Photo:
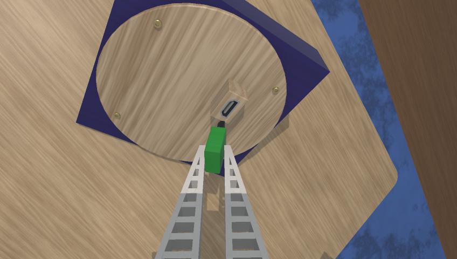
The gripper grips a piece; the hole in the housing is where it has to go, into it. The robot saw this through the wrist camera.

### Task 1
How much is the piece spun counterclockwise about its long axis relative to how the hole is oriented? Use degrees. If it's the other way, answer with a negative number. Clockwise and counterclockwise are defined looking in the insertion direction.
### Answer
31

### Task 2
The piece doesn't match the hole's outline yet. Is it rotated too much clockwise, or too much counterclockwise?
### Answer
It's rotated too much counterclockwise.
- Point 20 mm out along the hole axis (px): (229, 128)
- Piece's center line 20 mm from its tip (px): (215, 149)
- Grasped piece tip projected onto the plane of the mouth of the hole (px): (221, 119)
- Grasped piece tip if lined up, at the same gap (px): (229, 117)
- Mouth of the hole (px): (228, 108)

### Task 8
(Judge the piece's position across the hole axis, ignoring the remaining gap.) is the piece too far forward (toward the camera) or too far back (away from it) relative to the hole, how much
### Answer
too far back, 9.2 mm

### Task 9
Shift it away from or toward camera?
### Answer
Toward
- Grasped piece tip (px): (221, 128)
